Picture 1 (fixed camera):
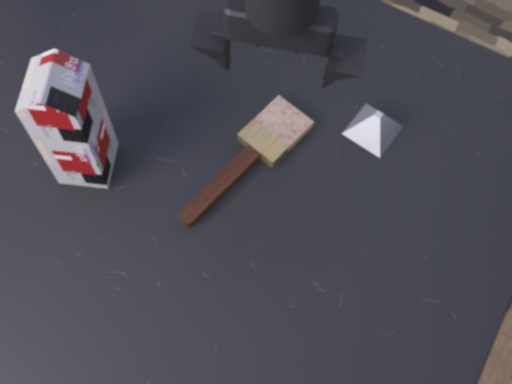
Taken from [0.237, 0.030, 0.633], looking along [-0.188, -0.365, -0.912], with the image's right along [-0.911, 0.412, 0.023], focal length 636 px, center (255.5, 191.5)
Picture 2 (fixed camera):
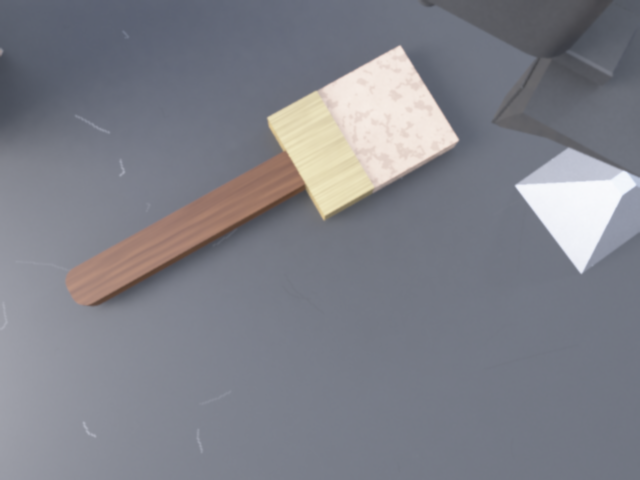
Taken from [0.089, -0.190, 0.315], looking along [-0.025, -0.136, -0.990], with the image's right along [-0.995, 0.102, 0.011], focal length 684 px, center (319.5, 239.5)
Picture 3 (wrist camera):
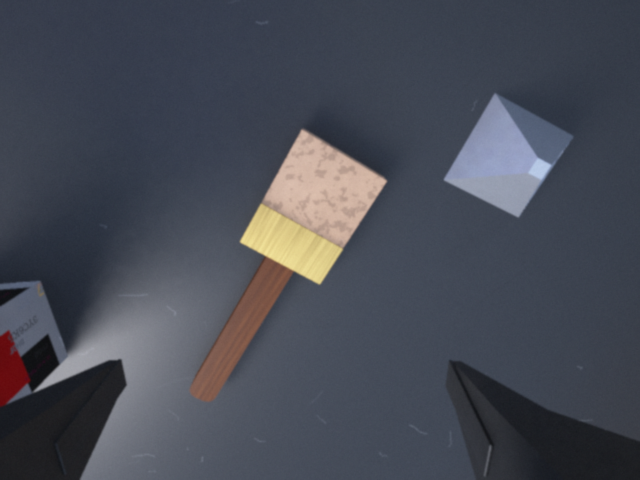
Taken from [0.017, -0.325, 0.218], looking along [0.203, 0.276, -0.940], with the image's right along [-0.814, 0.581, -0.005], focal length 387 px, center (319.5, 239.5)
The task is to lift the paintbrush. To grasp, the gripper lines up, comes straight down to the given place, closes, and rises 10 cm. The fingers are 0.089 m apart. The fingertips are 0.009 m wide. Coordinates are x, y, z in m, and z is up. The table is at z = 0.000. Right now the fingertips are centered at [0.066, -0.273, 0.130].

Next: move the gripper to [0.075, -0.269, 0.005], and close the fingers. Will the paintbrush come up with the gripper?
Yes

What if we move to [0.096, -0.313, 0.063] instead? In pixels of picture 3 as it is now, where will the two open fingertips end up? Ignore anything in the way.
[84, 237] and [292, 237]

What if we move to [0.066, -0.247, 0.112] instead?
[205, 388] and [468, 389]

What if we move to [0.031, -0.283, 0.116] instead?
[210, 255] and [524, 256]

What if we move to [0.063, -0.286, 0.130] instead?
[97, 332] and [433, 333]

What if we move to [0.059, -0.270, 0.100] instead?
[187, 309] and [442, 310]

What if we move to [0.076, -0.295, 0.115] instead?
[74, 305] and [369, 305]

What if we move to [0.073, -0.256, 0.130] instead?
[152, 419] and [456, 421]
